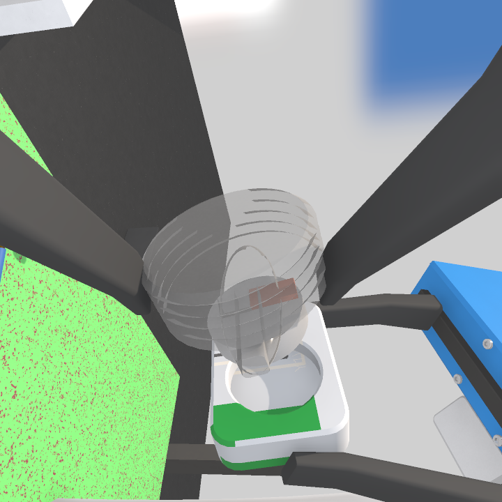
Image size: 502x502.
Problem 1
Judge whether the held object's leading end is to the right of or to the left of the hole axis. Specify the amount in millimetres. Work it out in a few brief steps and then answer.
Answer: Leading end at [262, 329], hole at [273, 371]
Gap along the axis ≈ 24.8 mm
Pushed straight in, it lands at [270, 376]
Its miss has a component of 4.2 px left
Scale that way ≈ 2.72 px/mm
Offset = 4.2 / 2.72 = 1.5 mm
Final answer: 1.5 mm left
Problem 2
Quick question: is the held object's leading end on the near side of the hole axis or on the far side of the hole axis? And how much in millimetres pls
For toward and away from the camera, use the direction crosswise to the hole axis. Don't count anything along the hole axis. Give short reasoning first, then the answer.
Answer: Leading end at [262, 329], hole at [273, 371]
Gap along the axis ≈ 24.8 mm
Pushed straight in, it lands at [270, 376]
Its miss has a component of 4.7 px to the near side
Scale that way ≈ 2.21 px/mm
Offset = 4.7 / 2.21 = 2.1 mm
Final answer: 2.1 mm to the near side
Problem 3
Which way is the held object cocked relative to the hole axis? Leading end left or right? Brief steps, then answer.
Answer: Leading end at [262, 329]
30 mm back along its center line: [234, 260]
If it were straight, that would be at [250, 257]
The difference has a component of 15.9 px left
At about 3.41 px/mm, that's 15.9 / 3.41 = 4.7 mm
Its back end leans asin(4.7 / 30) = 9° that way, so its leading end points right
Final answer: Right
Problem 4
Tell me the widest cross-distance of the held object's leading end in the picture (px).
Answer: 91
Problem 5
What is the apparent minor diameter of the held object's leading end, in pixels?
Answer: 64
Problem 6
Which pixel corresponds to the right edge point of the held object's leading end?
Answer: [305, 316]
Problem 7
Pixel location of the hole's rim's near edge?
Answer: [280, 411]
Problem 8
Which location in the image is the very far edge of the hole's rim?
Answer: [267, 337]
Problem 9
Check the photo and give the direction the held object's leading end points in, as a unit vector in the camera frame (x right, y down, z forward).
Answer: [0.29, 0.78, 0.56]
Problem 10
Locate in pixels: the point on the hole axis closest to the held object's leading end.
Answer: [265, 323]
